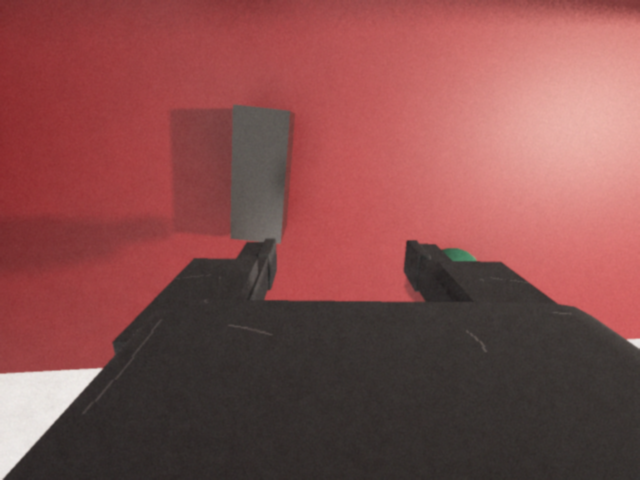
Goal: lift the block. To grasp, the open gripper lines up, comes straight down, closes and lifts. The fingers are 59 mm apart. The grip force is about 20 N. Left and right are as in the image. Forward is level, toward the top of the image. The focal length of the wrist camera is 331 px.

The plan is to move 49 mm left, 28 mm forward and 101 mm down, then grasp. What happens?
It's held firmly, and lifts cleanly.

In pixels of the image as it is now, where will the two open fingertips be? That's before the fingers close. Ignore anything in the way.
[225, 168] and [307, 169]

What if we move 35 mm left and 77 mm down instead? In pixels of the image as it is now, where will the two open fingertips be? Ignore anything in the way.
[239, 213] and [325, 214]

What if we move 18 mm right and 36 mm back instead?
[315, 322] and [434, 323]

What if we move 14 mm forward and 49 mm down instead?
[286, 202] and [386, 203]

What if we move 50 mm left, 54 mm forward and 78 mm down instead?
[209, 130] and [303, 131]

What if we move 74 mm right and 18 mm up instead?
[450, 270] and [593, 272]

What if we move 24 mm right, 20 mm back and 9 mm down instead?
[327, 286] and [444, 287]

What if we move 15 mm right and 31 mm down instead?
[310, 234] and [417, 235]

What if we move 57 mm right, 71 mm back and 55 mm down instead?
[374, 321] and [459, 322]
